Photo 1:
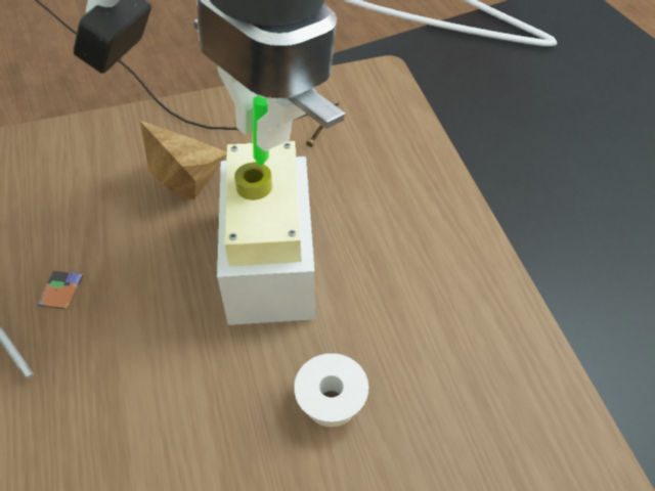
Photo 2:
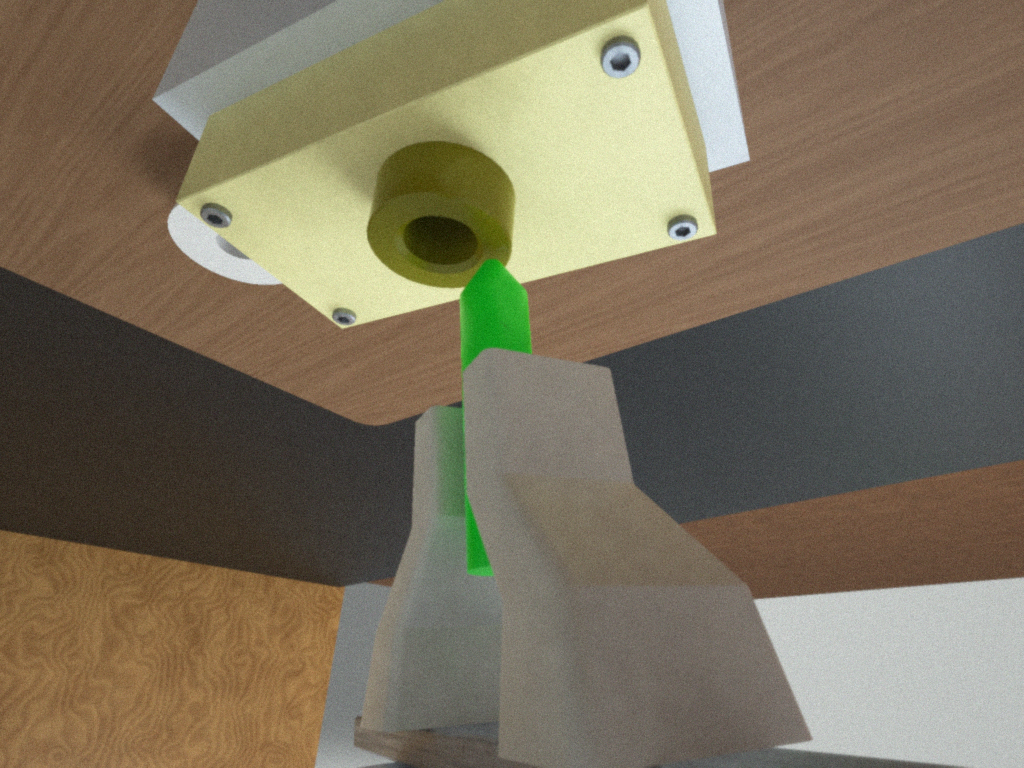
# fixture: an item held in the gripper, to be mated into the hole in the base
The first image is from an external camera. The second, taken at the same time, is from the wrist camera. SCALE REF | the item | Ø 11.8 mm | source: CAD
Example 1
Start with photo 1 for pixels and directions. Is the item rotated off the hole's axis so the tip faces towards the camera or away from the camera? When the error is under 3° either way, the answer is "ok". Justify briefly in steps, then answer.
Tip at (260,164)
50 mm back along its center line: (262,104)
If it were straight, that would be at (254,108)
The difference has a component of 3.5 px away from the camera
At about 1.04 px/mm, that's 3.5 / 1.04 = 3.4 mm
Its tail end leans asin(3.4 / 50) = 4° that way, so its tip points towards the camera
Answer: towards

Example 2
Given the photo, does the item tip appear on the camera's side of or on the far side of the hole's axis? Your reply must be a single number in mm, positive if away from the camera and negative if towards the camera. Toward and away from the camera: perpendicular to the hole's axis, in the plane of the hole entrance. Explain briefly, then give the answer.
Photo 1: tip at (260,164), hole at (252,174)
Photo 2: tip at (491,263), hole at (439,246)
Let g be the gap along the axis, d the offset away from photo 1's camera, and s the offset to the right in photo 1
s ≈ 6.3 mm
In photo 1 it looks 6.6 mm out along the axis: 0.7 g + 0.72 d - 0.01 s = 6.6
In photo 2 it looks 1.5 mm out along the axis: 0.78 g - 0.42 d + 0.47 s = 1.5
Solving: g = 2.0 mm, d = 7.3 mm
Answer: 7.3

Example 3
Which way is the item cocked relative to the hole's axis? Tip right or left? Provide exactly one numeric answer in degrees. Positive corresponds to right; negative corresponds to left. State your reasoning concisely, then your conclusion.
Tip at (260,164)
50 mm back along its center line: (262,104)
If it were straight, that would be at (254,108)
The difference has a component of 8.1 px right
At about 1.58 px/mm, that's 8.1 / 1.58 = 5.1 mm
Its tail end leans asin(5.1 / 50) = 6° that way, so its tip points left
Answer: -6

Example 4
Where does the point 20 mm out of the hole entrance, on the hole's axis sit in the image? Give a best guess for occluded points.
(250,153)

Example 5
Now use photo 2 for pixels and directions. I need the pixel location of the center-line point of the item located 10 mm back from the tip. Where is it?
(494,312)

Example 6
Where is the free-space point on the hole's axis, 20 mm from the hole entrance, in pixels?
(426,342)

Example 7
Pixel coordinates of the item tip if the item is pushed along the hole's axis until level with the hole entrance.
(492,254)

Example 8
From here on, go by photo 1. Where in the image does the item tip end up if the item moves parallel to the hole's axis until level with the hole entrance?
(261,166)

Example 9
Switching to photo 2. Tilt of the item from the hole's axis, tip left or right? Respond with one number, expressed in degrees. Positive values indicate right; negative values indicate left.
-7
